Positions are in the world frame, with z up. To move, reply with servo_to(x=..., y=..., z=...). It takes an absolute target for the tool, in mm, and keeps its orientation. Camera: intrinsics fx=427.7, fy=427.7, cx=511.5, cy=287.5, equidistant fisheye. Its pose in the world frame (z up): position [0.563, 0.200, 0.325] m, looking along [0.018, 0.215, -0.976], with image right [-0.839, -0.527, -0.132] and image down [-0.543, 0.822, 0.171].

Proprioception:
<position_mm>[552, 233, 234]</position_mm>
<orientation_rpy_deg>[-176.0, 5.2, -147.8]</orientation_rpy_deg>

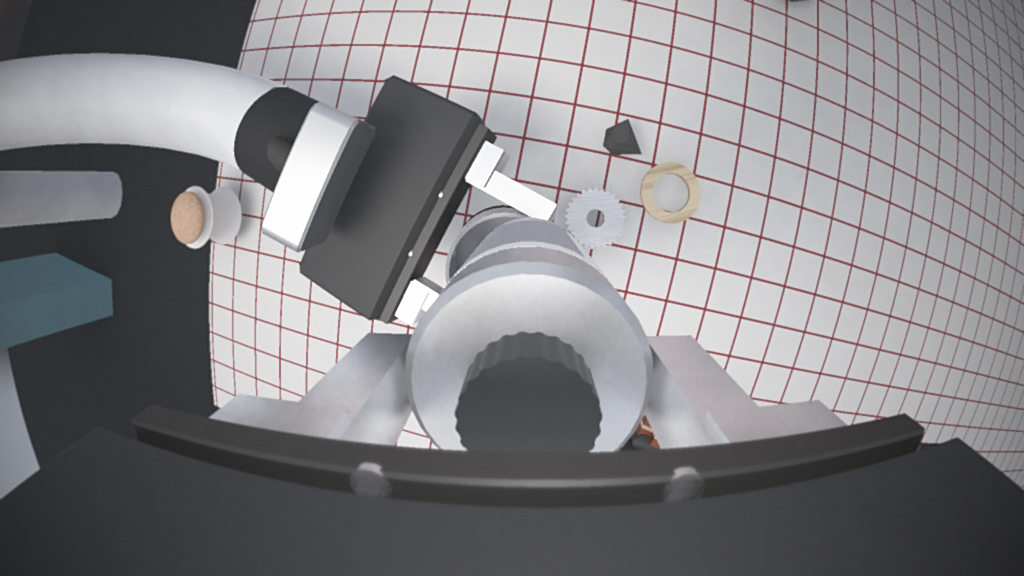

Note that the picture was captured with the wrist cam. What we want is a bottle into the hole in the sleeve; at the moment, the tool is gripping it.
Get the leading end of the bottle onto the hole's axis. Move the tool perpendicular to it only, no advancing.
servo_to(x=559, y=241, z=236)
